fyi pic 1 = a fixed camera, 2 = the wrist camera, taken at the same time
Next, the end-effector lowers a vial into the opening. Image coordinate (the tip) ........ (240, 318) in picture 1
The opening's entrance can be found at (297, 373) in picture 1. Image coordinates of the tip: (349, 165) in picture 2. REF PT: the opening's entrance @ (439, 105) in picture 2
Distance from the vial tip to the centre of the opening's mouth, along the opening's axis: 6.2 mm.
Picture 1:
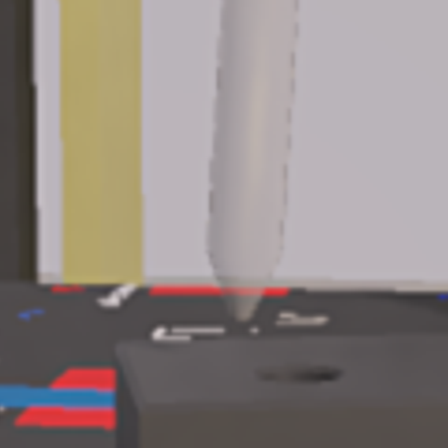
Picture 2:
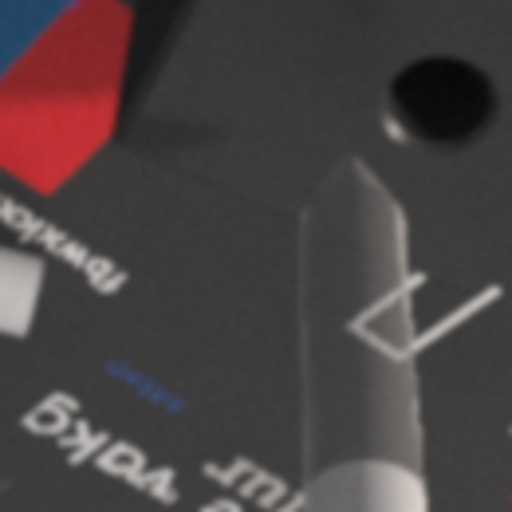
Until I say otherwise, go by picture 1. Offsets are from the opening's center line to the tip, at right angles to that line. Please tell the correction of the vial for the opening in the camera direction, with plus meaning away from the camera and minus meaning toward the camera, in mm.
-5.7 mm
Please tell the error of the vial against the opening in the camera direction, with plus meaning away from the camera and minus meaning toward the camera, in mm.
+5.7 mm
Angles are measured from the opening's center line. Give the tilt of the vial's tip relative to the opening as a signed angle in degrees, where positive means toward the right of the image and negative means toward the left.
-4°
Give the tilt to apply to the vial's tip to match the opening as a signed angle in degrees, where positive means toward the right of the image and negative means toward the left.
+4°
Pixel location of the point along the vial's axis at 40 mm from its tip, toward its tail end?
(259, 12)
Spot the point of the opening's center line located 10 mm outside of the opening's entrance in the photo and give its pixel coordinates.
(298, 297)
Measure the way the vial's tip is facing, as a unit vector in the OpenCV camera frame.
[-0.06, 0.97, 0.22]
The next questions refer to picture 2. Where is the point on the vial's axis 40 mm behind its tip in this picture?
(362, 463)
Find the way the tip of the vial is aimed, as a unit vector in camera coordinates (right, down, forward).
[-0.05, -0.78, 0.63]
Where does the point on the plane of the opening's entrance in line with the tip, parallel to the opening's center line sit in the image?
(350, 125)
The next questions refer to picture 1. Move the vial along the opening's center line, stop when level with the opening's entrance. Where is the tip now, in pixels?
(240, 365)
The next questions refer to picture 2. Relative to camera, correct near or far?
Near
